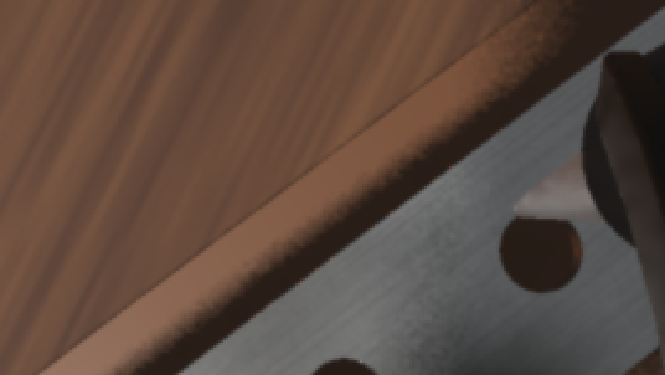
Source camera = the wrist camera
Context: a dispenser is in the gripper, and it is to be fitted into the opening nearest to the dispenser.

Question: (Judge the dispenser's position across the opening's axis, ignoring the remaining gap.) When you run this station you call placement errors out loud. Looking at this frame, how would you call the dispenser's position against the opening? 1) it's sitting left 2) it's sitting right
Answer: 1
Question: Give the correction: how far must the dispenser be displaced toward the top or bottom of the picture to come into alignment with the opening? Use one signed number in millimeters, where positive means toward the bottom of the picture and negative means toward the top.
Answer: +3 mm
